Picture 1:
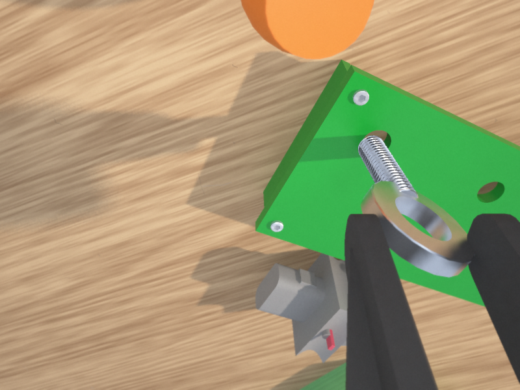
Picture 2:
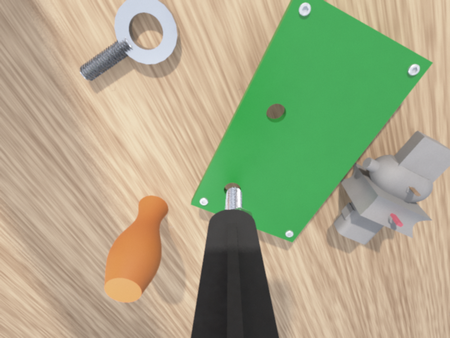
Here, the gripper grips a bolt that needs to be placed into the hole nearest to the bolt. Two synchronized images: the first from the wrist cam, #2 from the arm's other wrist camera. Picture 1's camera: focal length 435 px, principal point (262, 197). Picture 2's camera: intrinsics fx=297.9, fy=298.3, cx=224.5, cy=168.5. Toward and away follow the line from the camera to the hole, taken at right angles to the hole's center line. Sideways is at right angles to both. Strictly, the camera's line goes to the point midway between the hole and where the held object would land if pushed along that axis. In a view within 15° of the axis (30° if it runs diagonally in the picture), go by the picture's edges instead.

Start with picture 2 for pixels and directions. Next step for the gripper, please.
Swing the bolt's tail end 4° away from the viewer, pivoting on its tip. Shift the bolt 1 mm to the left and 2 mm toward the viewer. Then slide it straight in.
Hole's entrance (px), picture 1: (376, 143)
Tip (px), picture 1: (370, 146)
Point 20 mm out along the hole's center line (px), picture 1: (394, 182)
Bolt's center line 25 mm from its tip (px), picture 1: (399, 195)
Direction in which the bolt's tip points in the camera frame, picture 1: [-0.10, -0.59, 0.80]
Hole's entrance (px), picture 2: (232, 189)
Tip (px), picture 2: (234, 193)
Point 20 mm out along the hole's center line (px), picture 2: (232, 214)
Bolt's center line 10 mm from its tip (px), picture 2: (233, 203)
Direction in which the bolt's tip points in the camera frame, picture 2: [0.05, -0.45, 0.89]
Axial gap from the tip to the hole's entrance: 0 mm
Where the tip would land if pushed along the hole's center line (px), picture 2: (234, 192)
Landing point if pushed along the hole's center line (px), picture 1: (369, 145)
